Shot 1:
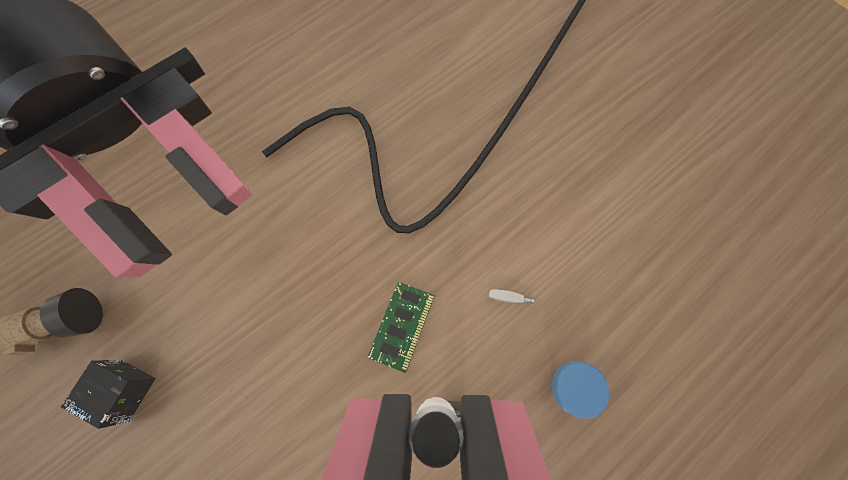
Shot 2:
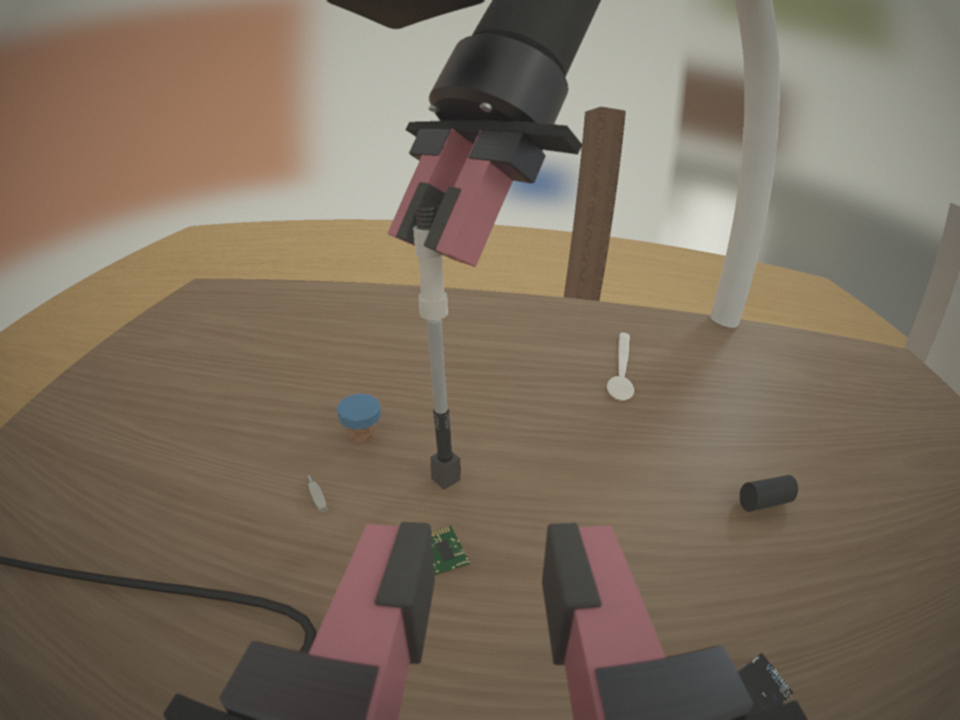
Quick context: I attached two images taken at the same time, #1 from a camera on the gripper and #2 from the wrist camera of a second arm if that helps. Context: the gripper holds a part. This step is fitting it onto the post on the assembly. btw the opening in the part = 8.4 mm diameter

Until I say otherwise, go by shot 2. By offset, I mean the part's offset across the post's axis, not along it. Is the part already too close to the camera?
Yes

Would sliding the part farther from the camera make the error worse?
No

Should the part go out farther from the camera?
Yes
